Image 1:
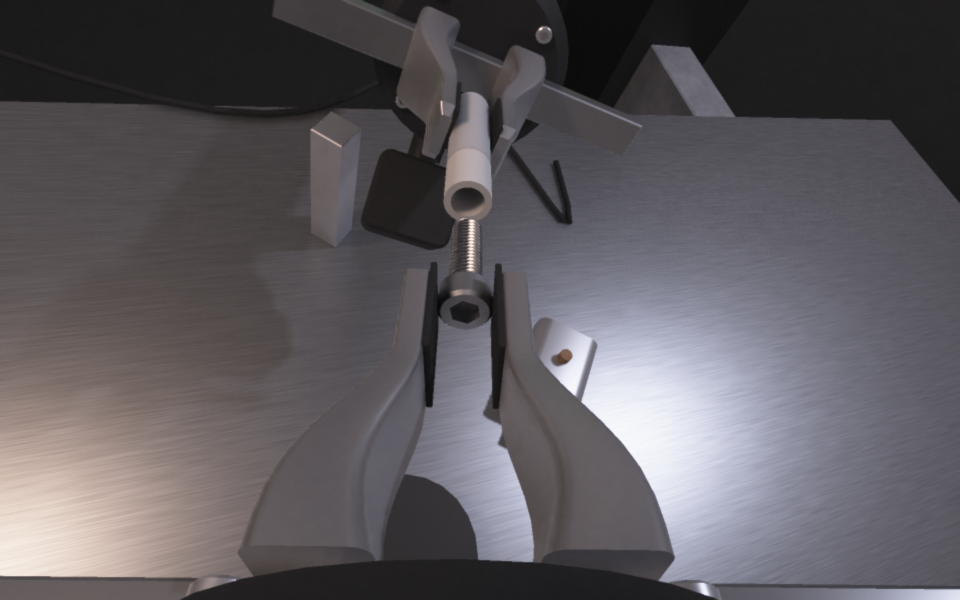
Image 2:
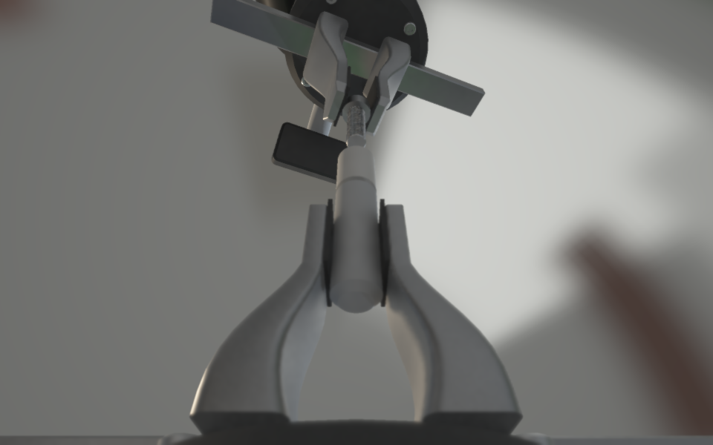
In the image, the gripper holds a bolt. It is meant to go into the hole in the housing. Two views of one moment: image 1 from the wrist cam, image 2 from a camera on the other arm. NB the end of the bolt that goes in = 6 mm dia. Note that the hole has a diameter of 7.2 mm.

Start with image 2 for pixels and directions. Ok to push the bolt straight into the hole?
Yes. It's lined up and straight, so push it straight in.
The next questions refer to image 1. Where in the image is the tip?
[467, 229]
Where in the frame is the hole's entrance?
[467, 202]
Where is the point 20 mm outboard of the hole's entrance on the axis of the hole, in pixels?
[466, 263]
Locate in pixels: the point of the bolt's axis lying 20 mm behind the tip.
[465, 299]
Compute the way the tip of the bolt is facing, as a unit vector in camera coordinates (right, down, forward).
[0.00, -0.68, 0.73]
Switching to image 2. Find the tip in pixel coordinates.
[356, 143]
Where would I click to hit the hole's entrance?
[356, 161]
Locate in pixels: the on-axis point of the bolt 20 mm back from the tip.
[356, 111]
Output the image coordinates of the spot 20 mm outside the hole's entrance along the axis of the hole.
[356, 125]
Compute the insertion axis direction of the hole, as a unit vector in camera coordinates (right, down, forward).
[0.00, 0.68, -0.74]
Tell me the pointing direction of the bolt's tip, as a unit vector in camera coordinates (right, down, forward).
[0.00, 0.68, -0.74]
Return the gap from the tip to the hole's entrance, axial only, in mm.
9.6 mm
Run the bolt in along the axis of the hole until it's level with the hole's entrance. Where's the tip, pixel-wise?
[356, 161]
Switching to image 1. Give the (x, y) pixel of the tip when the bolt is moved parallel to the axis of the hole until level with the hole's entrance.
[467, 202]
